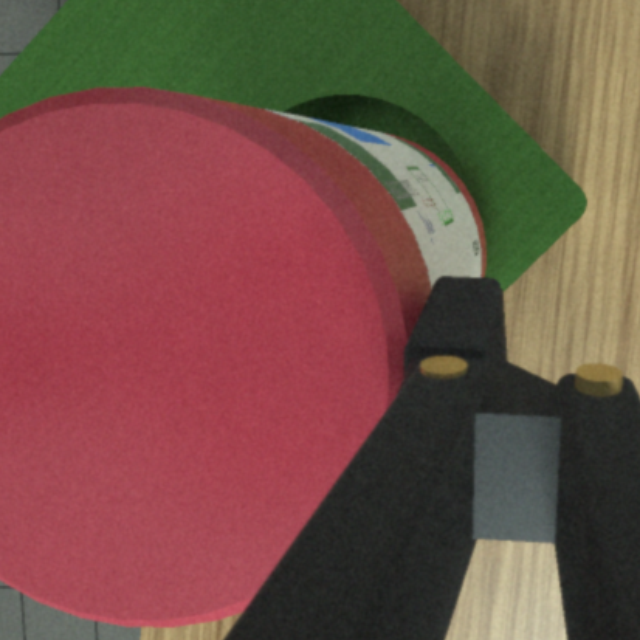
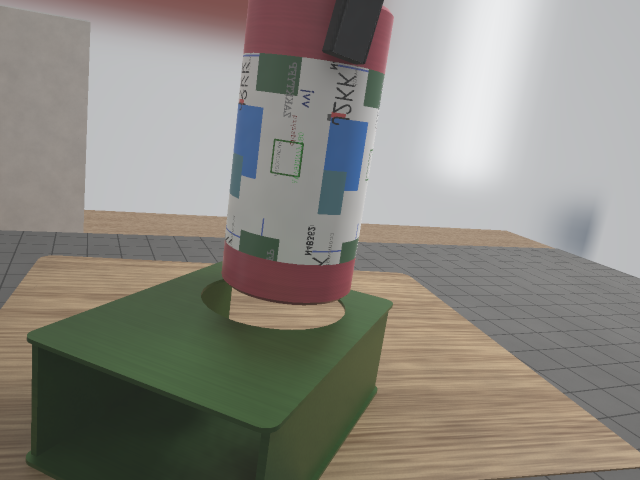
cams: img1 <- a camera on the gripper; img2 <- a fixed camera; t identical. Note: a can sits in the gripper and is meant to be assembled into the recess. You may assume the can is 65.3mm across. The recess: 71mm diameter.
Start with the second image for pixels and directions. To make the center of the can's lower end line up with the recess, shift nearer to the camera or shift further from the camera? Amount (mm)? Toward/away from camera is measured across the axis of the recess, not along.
8.7 mm nearer
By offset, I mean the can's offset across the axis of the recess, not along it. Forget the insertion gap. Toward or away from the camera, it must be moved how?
Toward the camera
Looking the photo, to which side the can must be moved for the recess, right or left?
Left
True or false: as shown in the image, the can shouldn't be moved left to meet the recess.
False
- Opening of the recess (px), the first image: [348, 223]
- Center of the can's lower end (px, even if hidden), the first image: [366, 253]
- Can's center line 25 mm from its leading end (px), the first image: [345, 264]
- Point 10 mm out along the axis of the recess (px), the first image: [339, 226]
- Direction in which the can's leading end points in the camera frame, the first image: [0.05, -0.10, 0.99]
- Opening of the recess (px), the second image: [274, 299]
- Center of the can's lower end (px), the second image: [286, 282]
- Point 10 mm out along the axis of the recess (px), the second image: [276, 280]
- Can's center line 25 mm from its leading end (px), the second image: [292, 234]
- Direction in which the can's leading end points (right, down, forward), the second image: [-0.14, 0.96, 0.23]
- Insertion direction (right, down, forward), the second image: [-0.14, 0.96, 0.23]
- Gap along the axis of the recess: 6.6 mm
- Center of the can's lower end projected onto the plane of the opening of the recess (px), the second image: [284, 294]
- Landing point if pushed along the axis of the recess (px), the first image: [371, 251]
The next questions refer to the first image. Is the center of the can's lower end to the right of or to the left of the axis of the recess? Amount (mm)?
6.5 mm right
